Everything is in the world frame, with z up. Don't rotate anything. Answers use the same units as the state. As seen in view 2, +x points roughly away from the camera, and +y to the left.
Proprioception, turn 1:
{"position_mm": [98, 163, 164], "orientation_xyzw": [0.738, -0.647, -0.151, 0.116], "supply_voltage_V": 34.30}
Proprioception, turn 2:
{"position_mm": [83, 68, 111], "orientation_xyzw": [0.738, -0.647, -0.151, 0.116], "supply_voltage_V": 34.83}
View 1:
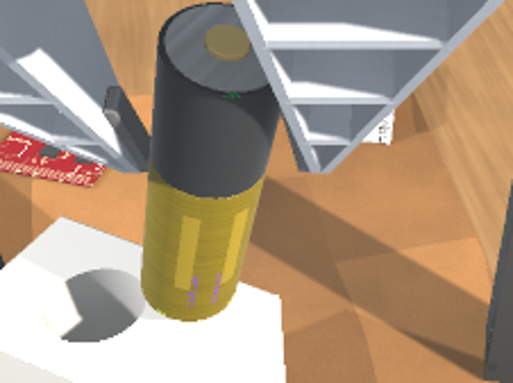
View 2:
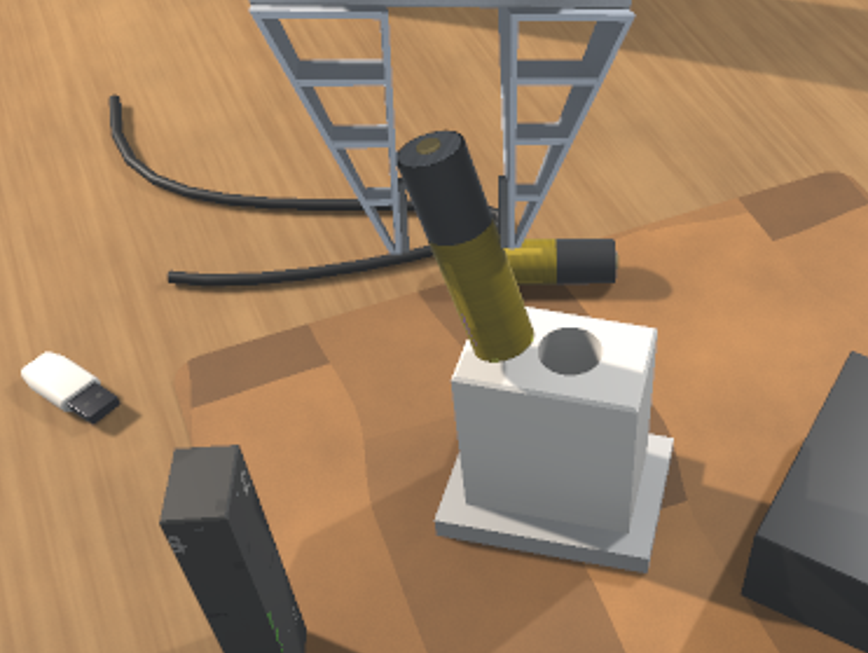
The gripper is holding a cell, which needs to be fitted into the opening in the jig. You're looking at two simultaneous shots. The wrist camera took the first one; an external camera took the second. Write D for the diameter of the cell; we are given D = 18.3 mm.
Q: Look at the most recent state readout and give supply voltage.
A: 34.83 V
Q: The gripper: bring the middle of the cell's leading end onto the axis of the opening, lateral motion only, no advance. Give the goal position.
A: [86, 49, 111]
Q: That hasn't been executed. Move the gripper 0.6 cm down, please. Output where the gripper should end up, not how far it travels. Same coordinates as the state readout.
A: [83, 68, 105]
